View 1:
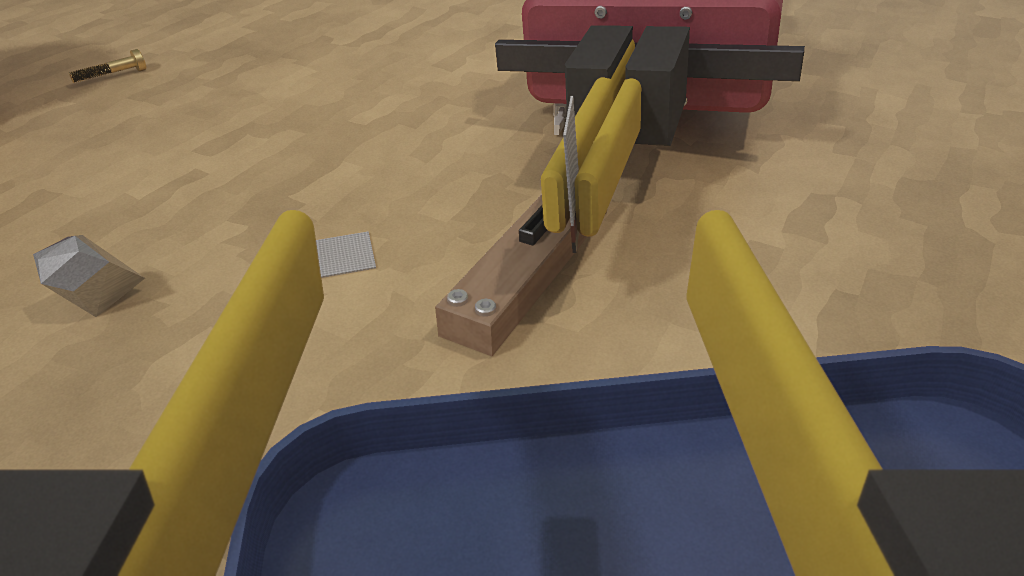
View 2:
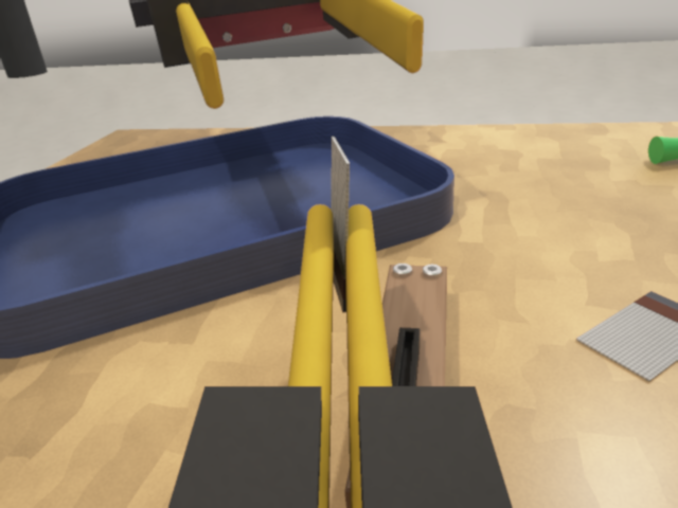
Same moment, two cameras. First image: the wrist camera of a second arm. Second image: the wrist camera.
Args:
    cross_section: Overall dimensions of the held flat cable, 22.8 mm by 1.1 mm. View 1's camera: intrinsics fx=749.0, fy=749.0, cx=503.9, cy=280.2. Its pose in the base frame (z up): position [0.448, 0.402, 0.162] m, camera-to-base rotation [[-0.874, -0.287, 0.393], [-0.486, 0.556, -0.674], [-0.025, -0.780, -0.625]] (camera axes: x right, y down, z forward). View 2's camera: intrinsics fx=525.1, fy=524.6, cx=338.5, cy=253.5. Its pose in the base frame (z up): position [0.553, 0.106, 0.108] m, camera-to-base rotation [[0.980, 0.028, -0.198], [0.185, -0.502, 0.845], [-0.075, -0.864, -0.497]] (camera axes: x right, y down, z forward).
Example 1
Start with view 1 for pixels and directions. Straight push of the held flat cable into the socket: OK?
Not yet. Tilt the held flat cable's tail end 6° to the right, pivoting on its tip. Turn it 20° clockwise, as seen from its tail end. Shift the held flat cable 0.0110 m to the left and 0.0240 m away from the viewer. Then slide it straight in.
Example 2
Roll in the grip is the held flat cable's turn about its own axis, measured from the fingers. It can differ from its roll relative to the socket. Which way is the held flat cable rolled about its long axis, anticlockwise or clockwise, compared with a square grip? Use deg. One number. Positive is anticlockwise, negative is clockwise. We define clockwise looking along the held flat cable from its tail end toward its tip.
9
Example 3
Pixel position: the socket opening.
(544, 211)
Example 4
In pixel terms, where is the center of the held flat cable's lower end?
(577, 230)
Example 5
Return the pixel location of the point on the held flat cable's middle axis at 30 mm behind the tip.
(570, 146)
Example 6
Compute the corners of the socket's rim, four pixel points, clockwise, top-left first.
(556, 193), (562, 195), (531, 229), (524, 228)
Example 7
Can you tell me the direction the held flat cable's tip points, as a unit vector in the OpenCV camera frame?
[0.13, 0.77, 0.63]
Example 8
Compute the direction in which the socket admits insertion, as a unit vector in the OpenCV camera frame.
[0.03, 0.78, 0.63]
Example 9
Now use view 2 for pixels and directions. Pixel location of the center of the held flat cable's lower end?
(337, 289)
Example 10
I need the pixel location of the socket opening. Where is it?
(405, 360)
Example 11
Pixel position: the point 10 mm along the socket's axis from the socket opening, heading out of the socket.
(405, 329)
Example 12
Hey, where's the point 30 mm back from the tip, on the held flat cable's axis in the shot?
(339, 187)
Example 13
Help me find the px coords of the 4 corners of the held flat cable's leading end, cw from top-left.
(329, 270), (333, 269), (346, 312), (342, 312)
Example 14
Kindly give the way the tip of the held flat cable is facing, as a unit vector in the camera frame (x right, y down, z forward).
[-0.02, 0.89, 0.46]
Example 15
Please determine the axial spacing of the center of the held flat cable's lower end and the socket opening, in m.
0.0089 m
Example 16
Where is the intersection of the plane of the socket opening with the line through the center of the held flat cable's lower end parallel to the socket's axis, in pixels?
(339, 315)
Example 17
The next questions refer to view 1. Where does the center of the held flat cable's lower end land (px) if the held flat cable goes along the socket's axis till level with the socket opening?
(576, 253)
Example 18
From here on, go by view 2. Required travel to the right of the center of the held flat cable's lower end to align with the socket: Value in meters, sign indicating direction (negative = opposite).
0.0169
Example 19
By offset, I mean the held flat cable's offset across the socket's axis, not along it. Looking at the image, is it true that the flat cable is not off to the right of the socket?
Yes
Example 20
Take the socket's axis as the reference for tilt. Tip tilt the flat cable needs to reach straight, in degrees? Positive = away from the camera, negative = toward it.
+3°
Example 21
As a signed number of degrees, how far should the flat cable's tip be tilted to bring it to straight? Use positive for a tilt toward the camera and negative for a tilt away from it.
-3°
